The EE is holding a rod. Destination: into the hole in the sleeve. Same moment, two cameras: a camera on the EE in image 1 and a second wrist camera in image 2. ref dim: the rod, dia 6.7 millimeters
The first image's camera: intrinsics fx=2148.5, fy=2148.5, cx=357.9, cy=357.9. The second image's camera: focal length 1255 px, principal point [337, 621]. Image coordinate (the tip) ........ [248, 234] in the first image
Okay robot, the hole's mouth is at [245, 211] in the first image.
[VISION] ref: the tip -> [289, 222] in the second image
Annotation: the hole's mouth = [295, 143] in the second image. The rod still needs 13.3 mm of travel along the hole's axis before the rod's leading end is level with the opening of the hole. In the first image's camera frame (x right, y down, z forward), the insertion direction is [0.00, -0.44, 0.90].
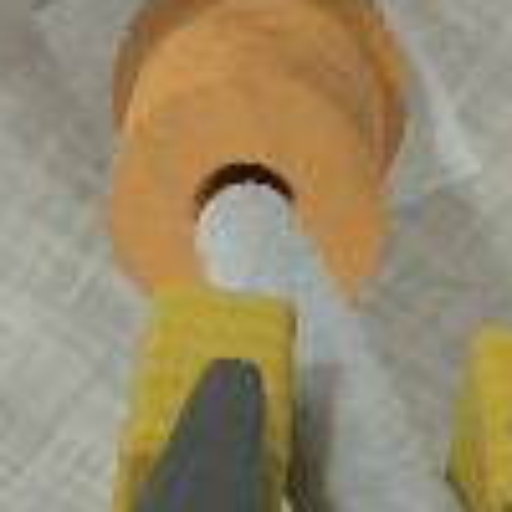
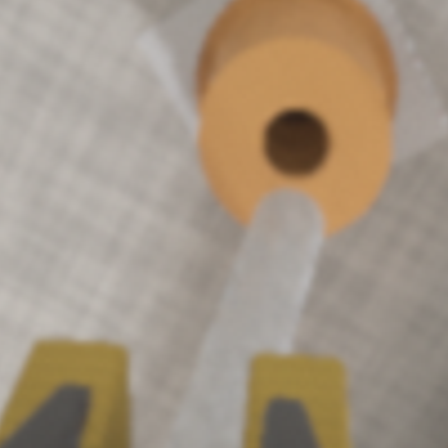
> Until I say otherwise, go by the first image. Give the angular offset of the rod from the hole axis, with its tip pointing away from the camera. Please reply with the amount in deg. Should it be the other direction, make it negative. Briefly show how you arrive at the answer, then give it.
Tip at [248, 234]
30 mm back along its center line: [312, 374]
If it were straight, that would be at [221, 457]
The difference has a component of 86.4 px nearer to the camera
At about 17.32 px/mm, that's 86.4 / 17.32 = 5.0 mm
Its back end leans asin(5.0 / 30) = 10° that way, so its tip points further from the camera
=> 10
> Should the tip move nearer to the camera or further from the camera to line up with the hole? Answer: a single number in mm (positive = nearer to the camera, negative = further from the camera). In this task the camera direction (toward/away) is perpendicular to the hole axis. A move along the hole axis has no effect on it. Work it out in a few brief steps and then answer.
The first image: tip at [248, 234], hole at [245, 211]
The second image: tip at [289, 222], hole at [295, 143]
Let g be the gap along the axis, d the offset away from the first image's camera, and s the offset to the right in the first image
s ≈ 0.3 mm
In the first image it looks 1.4 mm out along the axis: 0.38 g + 0.93 d = 1.4
In the second image it looks 7.0 mm out along the axis: 0.25 g - 0.97 d - 0.01 s = 7.0
Solving: g = 13.1 mm, d = -3.8 mm
=> -3.8
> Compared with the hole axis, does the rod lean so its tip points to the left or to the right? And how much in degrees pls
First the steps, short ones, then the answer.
Tip at [248, 234]
30 mm back along its center line: [312, 374]
If it were straight, that would be at [221, 457]
The difference has a component of 79.8 px to the right
At about 19.51 px/mm, that's 79.8 / 19.51 = 4.1 mm
Its back end leans asin(4.1 / 30) = 8° that way, so its tip points to the left
=> 8° left
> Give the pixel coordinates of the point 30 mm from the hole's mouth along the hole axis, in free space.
[221, 405]
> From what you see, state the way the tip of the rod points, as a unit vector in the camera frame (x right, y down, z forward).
[-0.16, -0.29, 0.94]
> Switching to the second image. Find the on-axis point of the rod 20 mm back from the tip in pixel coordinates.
[252, 334]
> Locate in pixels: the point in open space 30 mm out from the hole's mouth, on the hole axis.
[292, 240]
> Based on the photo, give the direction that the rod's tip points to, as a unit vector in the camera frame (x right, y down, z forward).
[0.13, -0.69, 0.71]
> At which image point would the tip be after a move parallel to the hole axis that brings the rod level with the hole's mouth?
[290, 182]
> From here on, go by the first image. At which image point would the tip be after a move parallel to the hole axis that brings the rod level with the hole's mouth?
[256, 161]
